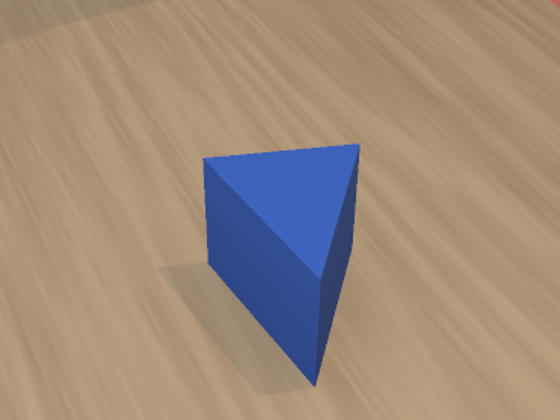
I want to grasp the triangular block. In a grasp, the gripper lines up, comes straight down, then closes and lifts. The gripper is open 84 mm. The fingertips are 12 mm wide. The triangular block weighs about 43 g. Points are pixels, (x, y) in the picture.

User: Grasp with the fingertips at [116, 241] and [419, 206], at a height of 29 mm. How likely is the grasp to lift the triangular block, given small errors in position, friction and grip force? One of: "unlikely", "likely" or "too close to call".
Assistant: likely
